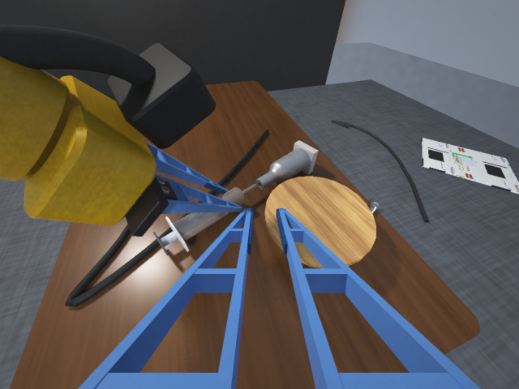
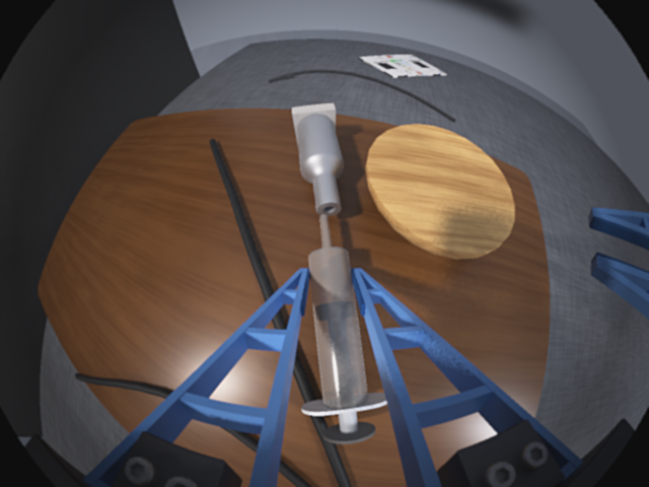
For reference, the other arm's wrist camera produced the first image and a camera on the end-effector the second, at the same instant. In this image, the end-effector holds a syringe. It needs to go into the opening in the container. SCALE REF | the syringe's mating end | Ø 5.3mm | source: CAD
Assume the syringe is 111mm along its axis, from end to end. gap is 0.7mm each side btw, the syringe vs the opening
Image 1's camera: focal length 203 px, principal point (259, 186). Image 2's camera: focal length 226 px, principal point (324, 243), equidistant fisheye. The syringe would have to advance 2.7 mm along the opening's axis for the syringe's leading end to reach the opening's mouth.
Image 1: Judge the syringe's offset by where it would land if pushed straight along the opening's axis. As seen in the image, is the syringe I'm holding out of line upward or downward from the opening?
upward
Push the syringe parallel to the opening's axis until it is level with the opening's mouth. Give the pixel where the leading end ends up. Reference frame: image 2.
(323, 212)
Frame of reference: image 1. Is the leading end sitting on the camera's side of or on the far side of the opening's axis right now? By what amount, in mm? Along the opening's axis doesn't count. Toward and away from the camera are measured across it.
3.6 mm to the far side
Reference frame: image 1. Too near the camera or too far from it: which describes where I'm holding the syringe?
Too far from it.
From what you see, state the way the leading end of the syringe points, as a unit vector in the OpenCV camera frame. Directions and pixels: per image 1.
[0.75, -0.47, 0.48]
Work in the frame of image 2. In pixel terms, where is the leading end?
(323, 216)
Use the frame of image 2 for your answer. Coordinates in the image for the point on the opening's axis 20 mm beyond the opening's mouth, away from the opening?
(334, 242)
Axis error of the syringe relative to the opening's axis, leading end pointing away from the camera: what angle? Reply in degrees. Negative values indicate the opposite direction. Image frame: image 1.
-1
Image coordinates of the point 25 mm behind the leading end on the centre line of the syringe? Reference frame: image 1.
(238, 196)
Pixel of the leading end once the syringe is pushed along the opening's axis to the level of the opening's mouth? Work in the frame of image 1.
(257, 184)
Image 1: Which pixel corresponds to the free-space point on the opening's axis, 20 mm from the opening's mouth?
(245, 193)
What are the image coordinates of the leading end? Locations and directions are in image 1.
(255, 185)
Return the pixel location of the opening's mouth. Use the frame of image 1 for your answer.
(259, 184)
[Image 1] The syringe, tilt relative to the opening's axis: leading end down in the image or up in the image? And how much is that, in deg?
0 deg
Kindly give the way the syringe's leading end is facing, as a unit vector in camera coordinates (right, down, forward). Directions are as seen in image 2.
[-0.11, -0.90, 0.42]
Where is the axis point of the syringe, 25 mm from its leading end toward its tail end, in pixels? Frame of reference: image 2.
(328, 259)
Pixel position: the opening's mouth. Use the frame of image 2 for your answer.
(328, 209)
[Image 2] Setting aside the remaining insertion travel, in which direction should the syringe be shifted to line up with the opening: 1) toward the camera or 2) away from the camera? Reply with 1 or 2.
1
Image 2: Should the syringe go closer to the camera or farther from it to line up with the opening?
Closer
